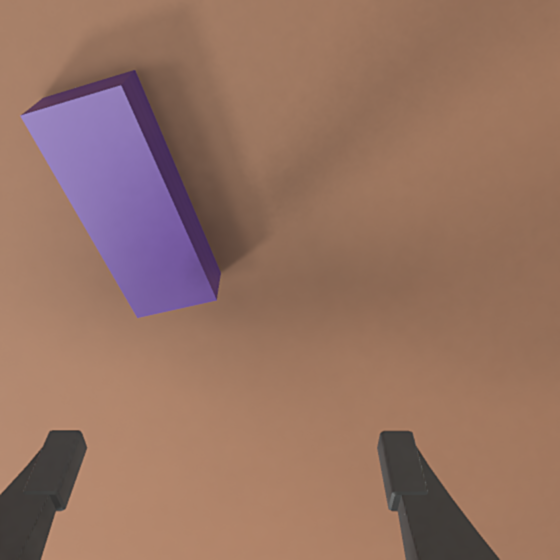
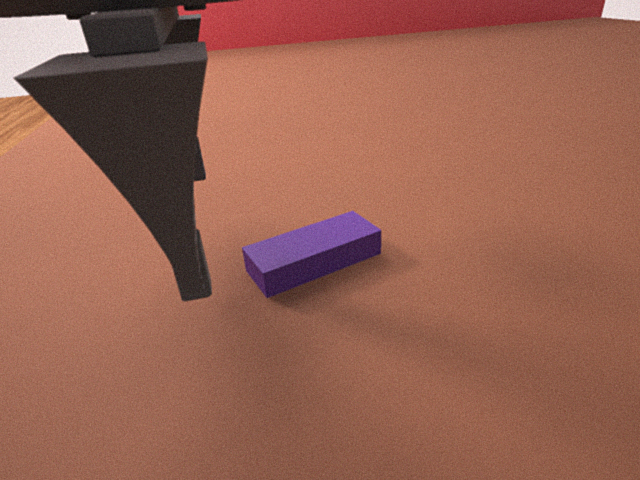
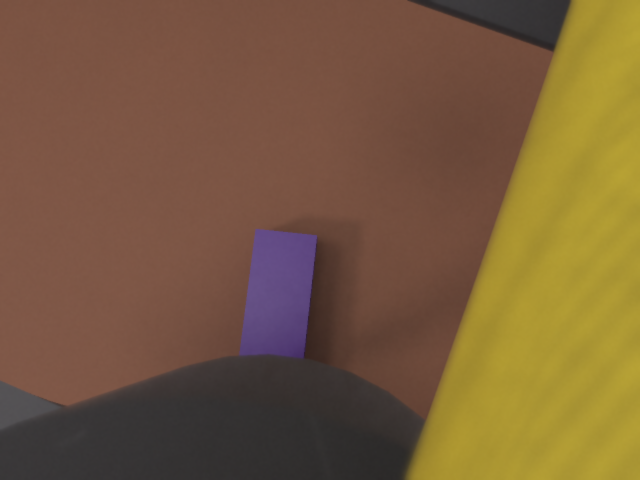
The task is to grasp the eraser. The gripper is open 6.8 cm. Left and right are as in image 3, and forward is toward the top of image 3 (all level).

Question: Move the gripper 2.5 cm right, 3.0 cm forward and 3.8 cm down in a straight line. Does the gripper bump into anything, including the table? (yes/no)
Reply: yes
